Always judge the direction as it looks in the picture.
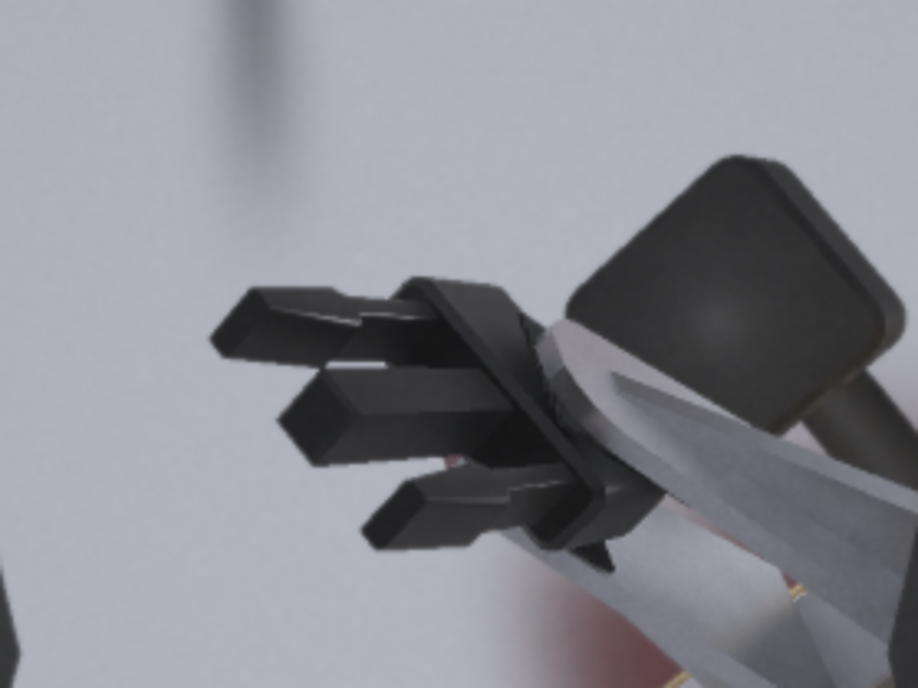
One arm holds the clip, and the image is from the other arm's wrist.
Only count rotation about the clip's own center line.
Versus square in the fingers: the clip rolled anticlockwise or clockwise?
Anticlockwise
